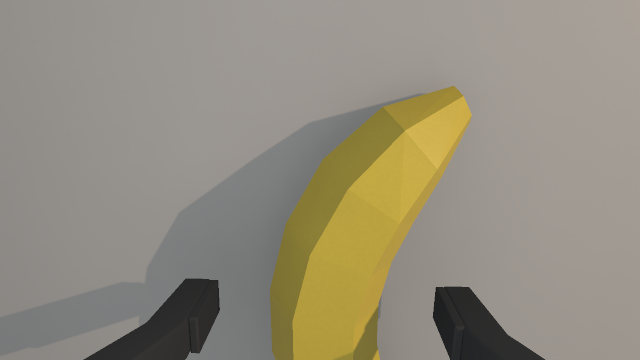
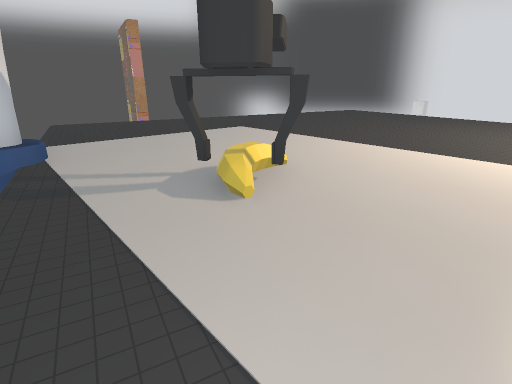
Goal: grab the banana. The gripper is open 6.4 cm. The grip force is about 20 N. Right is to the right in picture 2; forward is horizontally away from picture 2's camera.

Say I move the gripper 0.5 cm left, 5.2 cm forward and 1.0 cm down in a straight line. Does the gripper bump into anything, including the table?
Yes
